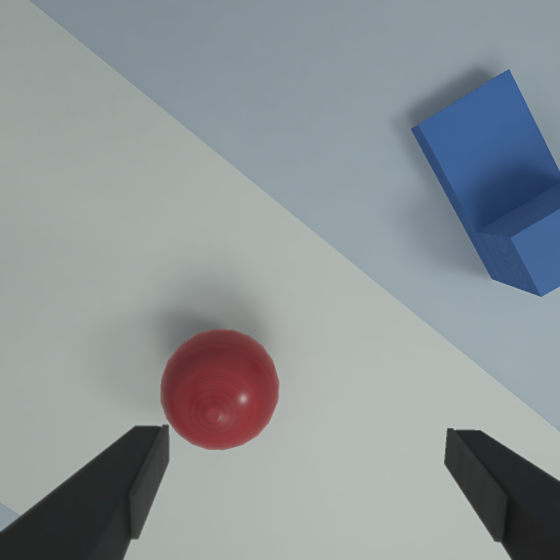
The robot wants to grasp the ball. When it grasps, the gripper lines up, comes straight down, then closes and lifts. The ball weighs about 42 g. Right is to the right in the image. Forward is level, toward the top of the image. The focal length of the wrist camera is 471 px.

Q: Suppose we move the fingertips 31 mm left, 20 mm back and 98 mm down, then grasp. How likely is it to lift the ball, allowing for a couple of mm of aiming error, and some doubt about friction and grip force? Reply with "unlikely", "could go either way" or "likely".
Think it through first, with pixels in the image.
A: Open fingertips: [149, 374] and [298, 376]
Their height above the table: 13 mm
Way in: clear.
The fingers overlap it by 38 mm from their tips.
Width at the pads: 50 mm
Once gripped, the pads press on it head-on.
Weight: about 42 g
Center of mass: [220, 387], 1 mm horizontally from the middle of where it's gripped
The pads can hold that.
Answer: likely
